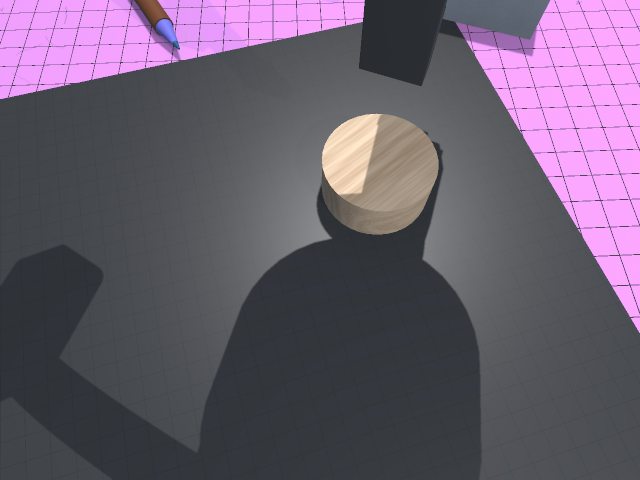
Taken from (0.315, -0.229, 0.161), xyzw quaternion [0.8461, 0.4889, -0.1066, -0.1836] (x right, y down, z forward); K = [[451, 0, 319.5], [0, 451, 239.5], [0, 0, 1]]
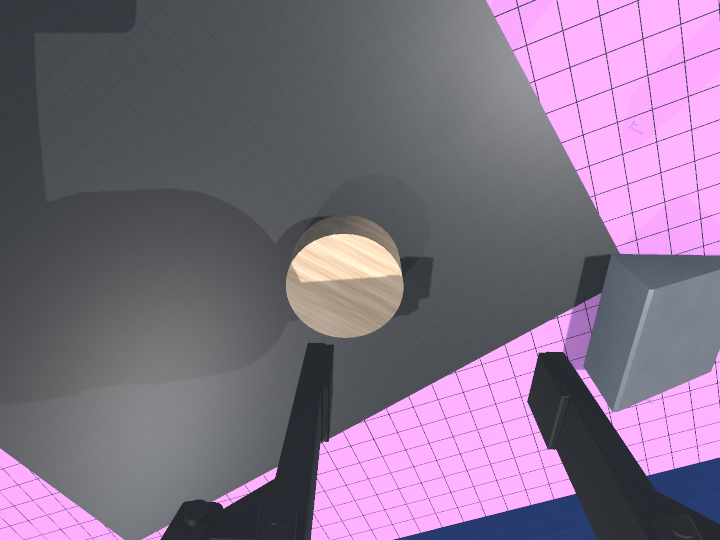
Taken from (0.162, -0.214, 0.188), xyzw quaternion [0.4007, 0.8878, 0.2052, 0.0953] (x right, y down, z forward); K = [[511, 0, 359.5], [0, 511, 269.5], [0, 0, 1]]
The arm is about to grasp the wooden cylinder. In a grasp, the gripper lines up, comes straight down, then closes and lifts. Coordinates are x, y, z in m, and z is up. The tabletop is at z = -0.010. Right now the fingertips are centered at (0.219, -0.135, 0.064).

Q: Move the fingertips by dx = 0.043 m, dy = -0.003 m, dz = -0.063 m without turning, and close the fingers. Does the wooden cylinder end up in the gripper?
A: No.

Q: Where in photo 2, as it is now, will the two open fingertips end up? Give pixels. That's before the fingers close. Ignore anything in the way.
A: (271, 337) and (408, 342)

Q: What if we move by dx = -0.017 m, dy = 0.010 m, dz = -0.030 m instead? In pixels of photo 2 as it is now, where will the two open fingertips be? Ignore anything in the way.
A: (389, 301) and (561, 308)

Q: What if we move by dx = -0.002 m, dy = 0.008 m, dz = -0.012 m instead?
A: (357, 355) and (540, 362)

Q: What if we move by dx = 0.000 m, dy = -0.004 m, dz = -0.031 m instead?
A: (329, 309) and (499, 316)

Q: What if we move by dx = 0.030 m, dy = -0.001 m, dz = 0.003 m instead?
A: (268, 431) and (458, 438)
